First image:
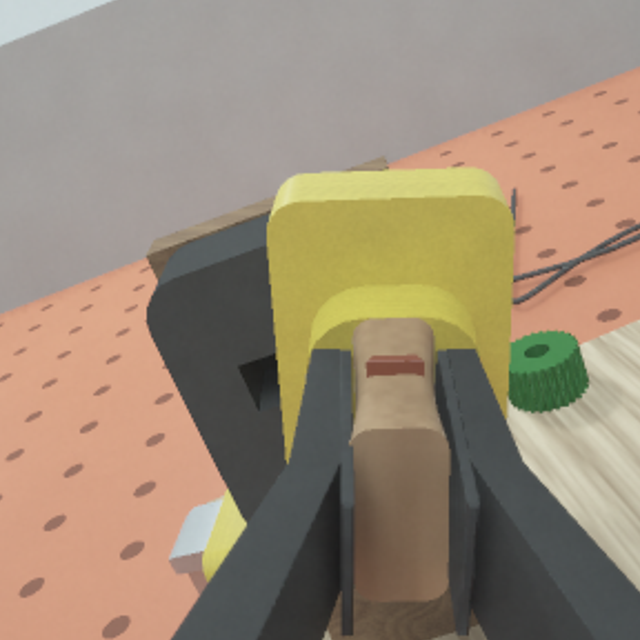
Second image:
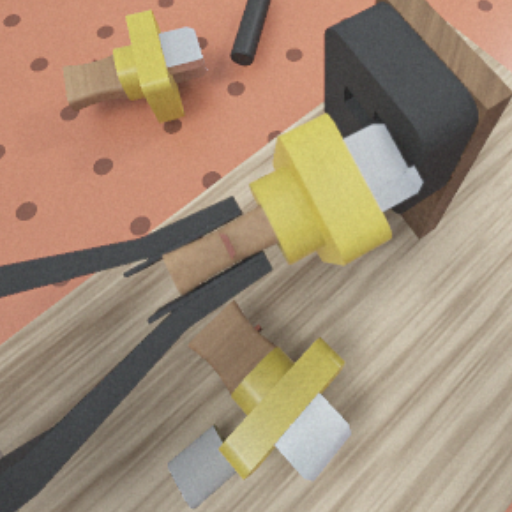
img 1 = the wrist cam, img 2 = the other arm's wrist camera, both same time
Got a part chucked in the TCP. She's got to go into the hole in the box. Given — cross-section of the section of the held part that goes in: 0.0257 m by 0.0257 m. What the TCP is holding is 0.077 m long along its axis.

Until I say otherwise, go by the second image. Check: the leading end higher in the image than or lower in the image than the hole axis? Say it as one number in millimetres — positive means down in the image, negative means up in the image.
17.8

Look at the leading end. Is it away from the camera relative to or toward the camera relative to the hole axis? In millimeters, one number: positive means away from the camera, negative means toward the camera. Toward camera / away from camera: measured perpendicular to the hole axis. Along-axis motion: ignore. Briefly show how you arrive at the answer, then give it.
The second image: leading end at x=396, y=157, hole at x=363, y=118
The first image: leading end at x=389, y=276, hole at x=303, y=370
Let g be the gap along the axis, d the offset away from the second image's camera, and s the offset downward in the second image
s ≈ 17.8 mm
In the second image it looks -3.3 mm out along the axis: 0.94 g + 0.34 d - 0.02 s = -3.3
In the first image it looks -20.2 mm out along the axis: 0.46 g + 0.89 d - 0.03 s = -20.2
Solving: g = 6.0 mm, d = -25.2 mm
=> -25.2

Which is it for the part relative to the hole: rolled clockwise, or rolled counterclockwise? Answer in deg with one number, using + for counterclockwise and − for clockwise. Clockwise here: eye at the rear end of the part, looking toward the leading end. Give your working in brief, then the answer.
Across its leading end, its midline runs from x=380, y=128 to x=412, y=186
Matched to the hole, that would run from x=379, y=131 to x=415, y=184
So it's rolled about 18° clockwise
=> -18

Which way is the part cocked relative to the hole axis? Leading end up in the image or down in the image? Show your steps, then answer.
Leading end at x=396, y=157
50 mm back along its center line: x=260, y=229
If it were straight, that would be at x=265, y=236
The difference has a component of 8.4 px up in the image
At about 3.27 px/mm, that's 8.4 / 3.27 = 2.6 mm
Its rear end leans asin(2.6 / 50) = 3° that way, so its leading end points down in the image
=> down

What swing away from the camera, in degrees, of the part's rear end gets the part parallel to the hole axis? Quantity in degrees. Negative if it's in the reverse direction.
-3

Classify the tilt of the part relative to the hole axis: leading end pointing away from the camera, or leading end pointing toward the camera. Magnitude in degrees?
3° toward
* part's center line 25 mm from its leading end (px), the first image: x=391, y=332
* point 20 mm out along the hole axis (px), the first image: x=301, y=416
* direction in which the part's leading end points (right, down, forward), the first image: [0.03, -0.43, 0.90]
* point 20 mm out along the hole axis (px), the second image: x=319, y=143
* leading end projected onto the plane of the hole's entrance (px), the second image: x=410, y=148
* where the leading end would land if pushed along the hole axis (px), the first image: x=387, y=266
